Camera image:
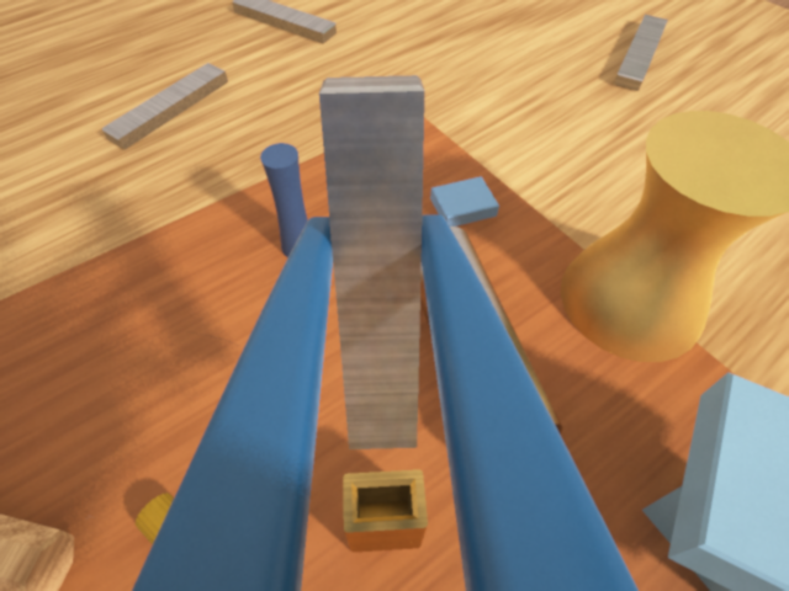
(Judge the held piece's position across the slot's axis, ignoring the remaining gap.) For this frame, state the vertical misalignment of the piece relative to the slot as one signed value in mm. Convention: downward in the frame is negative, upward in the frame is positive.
+4.4 mm

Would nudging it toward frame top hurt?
Yes

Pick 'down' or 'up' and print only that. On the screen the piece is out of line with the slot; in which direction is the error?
up

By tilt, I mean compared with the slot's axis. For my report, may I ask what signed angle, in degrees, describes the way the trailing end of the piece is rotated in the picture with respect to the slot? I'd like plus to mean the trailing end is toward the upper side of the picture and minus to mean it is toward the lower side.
+21°

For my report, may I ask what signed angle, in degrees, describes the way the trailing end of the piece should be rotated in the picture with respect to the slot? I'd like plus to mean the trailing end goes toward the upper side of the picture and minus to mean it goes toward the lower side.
-21°

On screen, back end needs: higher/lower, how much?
Lower, 21°
